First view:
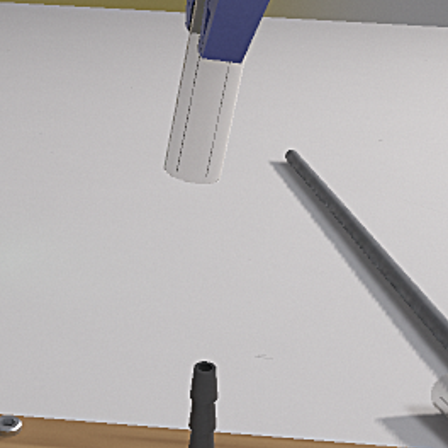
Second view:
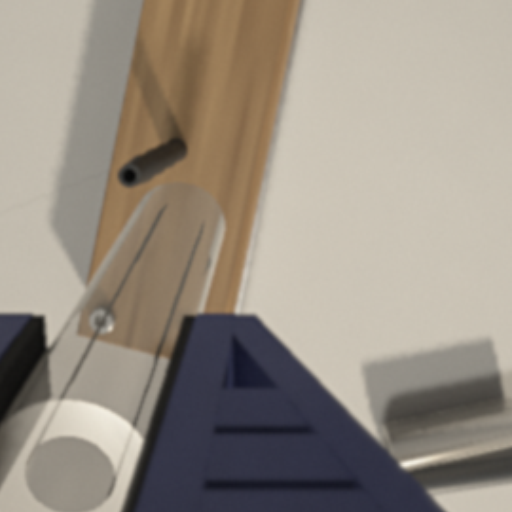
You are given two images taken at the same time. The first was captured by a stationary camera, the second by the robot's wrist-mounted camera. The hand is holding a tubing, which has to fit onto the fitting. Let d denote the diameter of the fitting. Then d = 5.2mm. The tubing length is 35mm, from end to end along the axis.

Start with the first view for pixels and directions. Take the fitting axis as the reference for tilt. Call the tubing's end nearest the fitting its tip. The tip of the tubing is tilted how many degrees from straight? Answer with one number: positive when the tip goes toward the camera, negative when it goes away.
+7°
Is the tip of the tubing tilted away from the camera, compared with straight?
No
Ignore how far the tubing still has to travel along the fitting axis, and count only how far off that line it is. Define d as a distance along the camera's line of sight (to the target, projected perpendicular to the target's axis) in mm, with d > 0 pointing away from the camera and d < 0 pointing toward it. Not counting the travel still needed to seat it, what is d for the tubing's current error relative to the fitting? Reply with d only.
17.5
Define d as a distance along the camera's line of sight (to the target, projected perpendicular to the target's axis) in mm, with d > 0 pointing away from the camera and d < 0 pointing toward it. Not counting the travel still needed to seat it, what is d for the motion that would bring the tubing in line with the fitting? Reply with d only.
-17.5
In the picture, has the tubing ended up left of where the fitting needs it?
Yes
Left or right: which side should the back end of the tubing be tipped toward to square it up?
Left
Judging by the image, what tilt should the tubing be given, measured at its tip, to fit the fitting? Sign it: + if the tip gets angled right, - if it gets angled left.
9°
